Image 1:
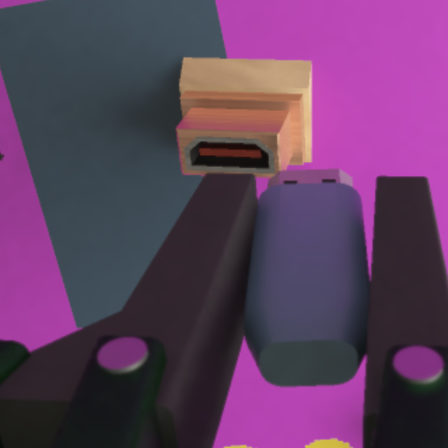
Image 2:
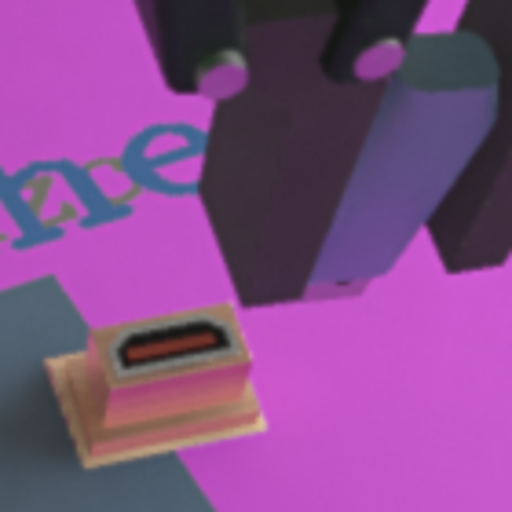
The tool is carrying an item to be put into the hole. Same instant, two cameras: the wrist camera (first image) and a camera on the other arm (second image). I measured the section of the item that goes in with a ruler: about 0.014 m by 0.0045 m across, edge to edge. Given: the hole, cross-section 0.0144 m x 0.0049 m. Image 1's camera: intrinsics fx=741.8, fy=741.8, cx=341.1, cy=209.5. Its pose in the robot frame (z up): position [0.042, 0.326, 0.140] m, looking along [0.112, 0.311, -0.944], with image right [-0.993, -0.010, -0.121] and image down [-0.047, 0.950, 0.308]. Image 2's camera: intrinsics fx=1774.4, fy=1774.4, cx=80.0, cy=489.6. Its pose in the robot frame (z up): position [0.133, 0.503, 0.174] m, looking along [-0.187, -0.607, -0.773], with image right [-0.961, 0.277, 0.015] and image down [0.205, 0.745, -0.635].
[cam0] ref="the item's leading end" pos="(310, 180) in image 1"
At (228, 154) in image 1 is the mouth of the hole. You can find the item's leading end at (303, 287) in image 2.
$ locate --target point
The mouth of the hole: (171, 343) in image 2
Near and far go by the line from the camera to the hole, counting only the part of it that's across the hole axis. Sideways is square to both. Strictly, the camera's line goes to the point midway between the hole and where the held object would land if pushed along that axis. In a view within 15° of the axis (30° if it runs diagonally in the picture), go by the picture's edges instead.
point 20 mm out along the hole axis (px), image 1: (196, 211)
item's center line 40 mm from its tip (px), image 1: (308, 348)
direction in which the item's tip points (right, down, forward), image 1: [-0.03, -0.55, 0.84]
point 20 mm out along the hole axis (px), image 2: (192, 249)
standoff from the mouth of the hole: 7.6 mm
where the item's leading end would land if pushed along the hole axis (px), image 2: (292, 321)
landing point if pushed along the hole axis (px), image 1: (317, 160)
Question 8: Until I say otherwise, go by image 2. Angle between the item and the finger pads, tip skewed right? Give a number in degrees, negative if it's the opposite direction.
-6
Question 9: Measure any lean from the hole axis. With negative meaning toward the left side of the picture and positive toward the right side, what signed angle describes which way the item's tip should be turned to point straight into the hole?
+9°
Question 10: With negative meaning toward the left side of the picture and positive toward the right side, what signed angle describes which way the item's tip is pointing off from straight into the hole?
-9°
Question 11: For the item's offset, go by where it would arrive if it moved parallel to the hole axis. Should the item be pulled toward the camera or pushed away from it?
pulled
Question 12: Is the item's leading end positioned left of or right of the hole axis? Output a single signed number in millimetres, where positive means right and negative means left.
13.8
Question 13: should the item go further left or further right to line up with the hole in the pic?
further left
